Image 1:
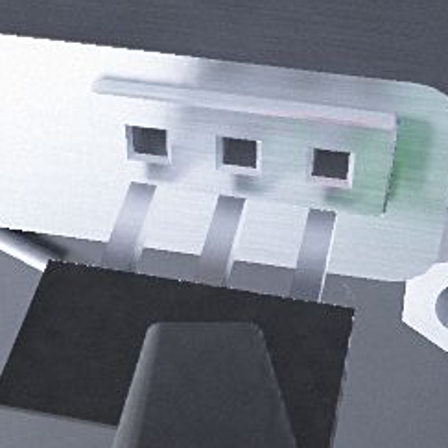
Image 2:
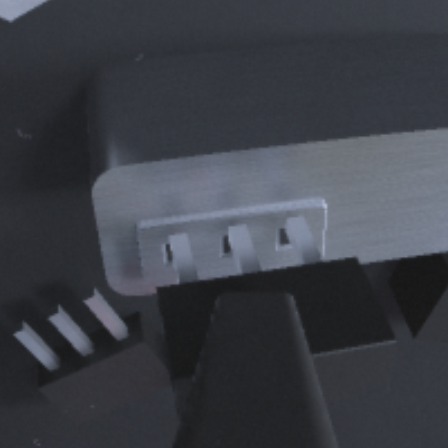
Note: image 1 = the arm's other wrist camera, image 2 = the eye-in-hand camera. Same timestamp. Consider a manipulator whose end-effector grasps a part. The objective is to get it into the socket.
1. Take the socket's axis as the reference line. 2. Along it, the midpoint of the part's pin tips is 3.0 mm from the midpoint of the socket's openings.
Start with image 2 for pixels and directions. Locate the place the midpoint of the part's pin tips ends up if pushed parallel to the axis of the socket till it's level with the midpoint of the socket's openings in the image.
(234, 223)
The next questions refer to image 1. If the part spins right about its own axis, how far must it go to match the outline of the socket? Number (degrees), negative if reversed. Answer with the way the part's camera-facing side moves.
0
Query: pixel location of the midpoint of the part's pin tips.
(232, 206)
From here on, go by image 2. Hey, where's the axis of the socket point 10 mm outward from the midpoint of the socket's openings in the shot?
(243, 277)
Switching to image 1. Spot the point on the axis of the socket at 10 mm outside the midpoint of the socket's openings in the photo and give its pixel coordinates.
(223, 208)
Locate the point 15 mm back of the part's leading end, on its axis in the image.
(208, 289)
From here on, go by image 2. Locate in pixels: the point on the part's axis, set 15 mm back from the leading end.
(253, 281)
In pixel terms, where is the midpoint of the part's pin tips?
(237, 232)
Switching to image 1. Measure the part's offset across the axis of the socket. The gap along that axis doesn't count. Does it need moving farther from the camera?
No.
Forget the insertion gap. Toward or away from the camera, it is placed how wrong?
Too far away from the camera
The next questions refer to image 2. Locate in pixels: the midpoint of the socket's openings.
(234, 245)
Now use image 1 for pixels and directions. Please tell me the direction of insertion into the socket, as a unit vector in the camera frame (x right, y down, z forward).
[0.20, -0.73, 0.65]
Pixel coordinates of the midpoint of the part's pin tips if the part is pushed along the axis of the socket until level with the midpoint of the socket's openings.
(236, 190)
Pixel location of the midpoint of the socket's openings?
(238, 156)
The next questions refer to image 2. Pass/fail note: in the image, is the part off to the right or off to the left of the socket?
Off to the right
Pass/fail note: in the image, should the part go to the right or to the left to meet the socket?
To the left
